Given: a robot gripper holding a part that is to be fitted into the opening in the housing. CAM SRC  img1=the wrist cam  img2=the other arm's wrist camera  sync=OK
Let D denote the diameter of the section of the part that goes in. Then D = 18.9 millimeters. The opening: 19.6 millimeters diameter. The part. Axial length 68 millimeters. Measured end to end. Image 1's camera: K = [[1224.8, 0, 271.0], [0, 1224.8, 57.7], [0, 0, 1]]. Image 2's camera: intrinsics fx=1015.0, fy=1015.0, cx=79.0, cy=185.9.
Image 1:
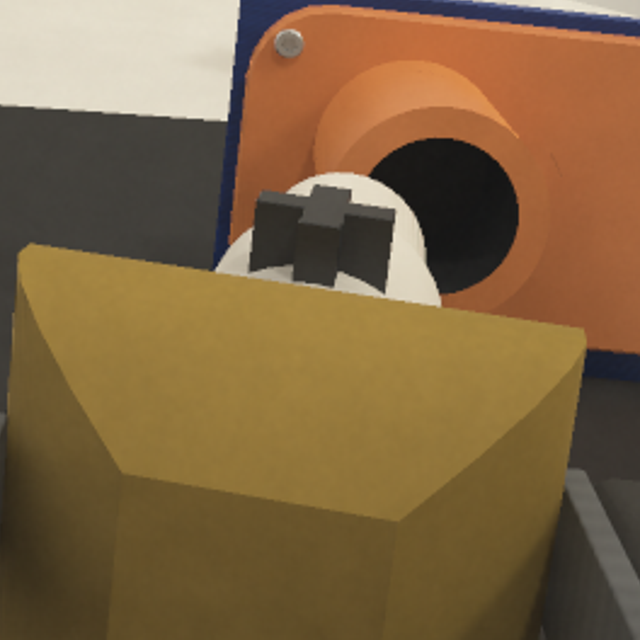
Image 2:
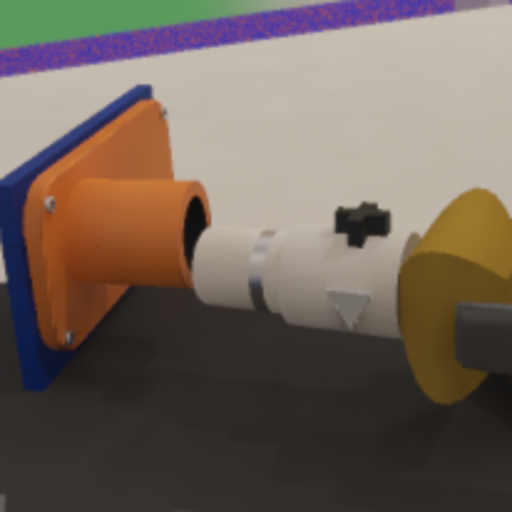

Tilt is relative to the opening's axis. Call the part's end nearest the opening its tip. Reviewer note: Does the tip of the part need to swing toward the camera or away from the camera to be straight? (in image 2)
The tip needs to swing 7.8° toward the camera.
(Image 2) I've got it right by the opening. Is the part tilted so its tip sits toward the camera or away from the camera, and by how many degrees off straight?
Tip away from the camera, 7.8°
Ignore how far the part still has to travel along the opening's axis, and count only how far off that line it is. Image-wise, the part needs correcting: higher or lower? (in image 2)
Higher
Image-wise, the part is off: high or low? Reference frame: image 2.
Low
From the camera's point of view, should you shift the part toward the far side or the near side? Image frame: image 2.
The far side
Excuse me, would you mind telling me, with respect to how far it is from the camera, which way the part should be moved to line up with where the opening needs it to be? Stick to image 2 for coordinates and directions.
Farther from the camera
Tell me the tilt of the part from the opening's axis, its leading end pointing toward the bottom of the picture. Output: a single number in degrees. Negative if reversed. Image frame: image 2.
-3.1
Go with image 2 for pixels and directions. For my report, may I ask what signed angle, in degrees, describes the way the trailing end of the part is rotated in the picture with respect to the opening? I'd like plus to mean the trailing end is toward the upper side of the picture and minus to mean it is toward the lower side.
-3.1°
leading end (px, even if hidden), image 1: (342, 250)
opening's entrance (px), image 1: (437, 217)
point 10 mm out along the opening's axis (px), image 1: (449, 244)
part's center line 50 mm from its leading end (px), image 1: (285, 461)
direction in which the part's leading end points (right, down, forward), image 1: [0.14, -0.16, 0.98]
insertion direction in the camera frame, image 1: [0.00, -0.18, 0.98]
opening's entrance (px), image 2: (195, 234)
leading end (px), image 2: (209, 264)
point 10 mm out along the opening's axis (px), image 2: (234, 235)
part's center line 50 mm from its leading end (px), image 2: (423, 286)
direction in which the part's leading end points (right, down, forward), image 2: [-0.84, -0.05, 0.54]
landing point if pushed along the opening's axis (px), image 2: (182, 263)
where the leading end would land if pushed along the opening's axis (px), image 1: (339, 232)
